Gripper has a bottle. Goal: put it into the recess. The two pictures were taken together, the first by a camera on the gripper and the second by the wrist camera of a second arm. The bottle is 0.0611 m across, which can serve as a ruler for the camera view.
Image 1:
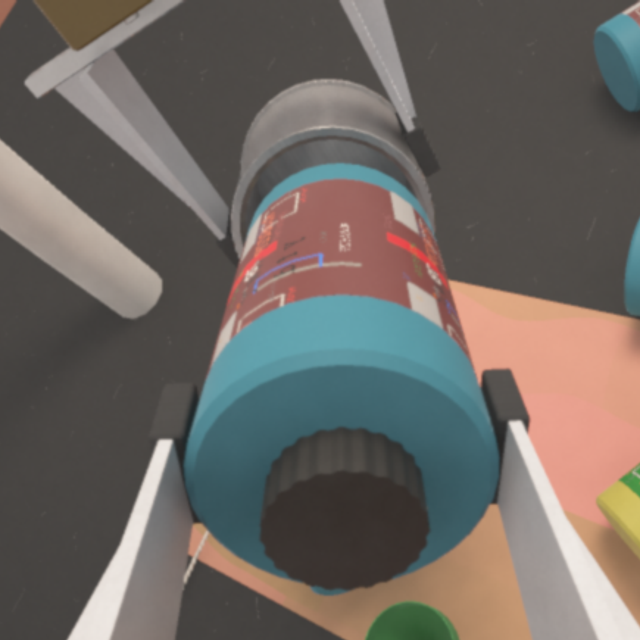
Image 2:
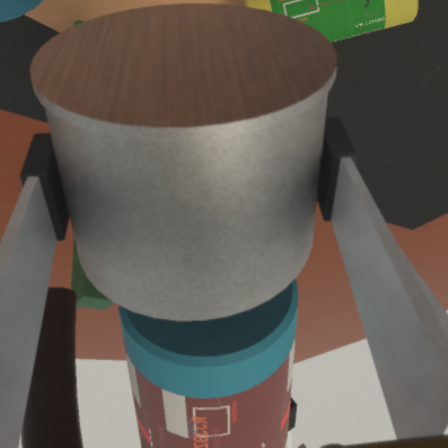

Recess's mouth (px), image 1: [335, 231]
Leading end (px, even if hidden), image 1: [342, 256]
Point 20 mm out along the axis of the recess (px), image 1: [336, 255]
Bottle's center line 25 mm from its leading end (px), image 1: [342, 290]
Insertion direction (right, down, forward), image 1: [-0.10, -0.60, 0.79]
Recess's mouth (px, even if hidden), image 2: [196, 226]
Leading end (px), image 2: [208, 285]
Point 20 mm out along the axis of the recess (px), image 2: [199, 271]
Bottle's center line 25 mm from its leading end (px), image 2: [210, 334]
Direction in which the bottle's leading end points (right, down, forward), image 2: [0.00, -0.86, -0.51]
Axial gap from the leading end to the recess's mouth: 25.6 mm
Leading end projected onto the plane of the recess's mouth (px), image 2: [206, 228]
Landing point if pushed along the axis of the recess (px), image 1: [340, 225]

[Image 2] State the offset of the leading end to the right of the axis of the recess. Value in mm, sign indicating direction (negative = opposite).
2.9

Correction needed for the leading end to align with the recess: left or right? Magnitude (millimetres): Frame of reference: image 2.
2.9 mm left

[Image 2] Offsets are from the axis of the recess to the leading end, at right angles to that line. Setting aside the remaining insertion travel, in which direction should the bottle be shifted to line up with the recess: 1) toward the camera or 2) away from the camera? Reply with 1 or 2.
2

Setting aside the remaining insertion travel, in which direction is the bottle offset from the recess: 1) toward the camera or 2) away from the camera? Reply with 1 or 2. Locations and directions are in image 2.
1

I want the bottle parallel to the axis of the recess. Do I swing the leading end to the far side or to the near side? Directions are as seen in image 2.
Near side

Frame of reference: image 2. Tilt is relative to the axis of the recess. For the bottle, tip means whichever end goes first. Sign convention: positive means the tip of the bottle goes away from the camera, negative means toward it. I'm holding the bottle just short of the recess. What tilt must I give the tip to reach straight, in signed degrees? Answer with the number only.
-2.4
